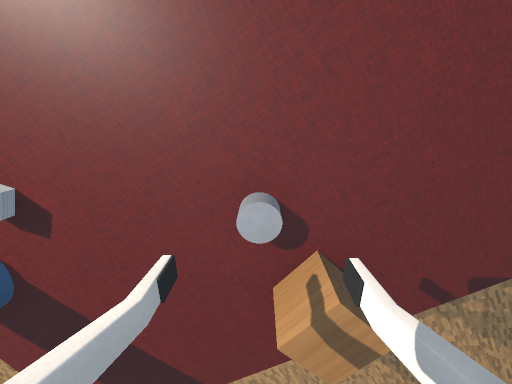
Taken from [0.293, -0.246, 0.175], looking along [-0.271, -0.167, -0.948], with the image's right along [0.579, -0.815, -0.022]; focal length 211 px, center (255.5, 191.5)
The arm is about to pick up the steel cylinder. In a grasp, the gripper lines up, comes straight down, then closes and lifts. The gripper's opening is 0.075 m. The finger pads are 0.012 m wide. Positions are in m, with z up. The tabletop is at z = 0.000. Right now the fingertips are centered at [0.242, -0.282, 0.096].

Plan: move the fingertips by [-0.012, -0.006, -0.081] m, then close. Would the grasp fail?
No

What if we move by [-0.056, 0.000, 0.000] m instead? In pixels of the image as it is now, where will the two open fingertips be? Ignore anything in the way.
[125, 338] and [269, 341]

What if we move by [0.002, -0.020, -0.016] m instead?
[222, 262] and [363, 264]
